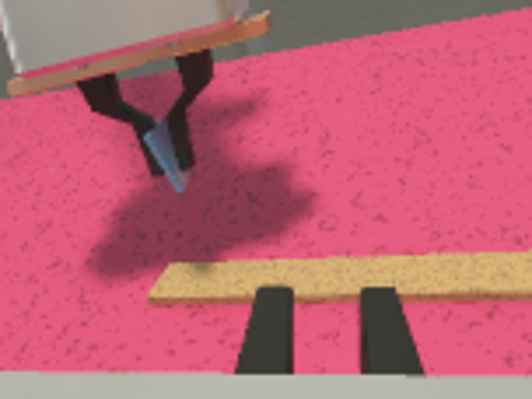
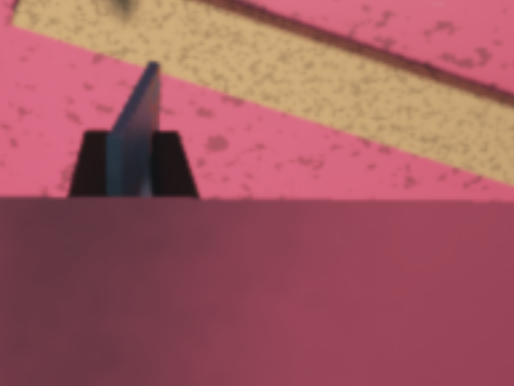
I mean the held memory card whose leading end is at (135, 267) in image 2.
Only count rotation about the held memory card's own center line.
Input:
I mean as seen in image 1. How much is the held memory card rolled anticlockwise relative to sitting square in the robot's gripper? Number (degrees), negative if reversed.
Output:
16

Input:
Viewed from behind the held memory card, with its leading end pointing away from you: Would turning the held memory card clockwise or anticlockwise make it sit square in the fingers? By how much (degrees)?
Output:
16 deg anticlockwise

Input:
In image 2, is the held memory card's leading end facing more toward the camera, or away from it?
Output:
away

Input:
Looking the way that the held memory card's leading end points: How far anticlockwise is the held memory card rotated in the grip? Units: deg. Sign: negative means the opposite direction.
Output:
-16
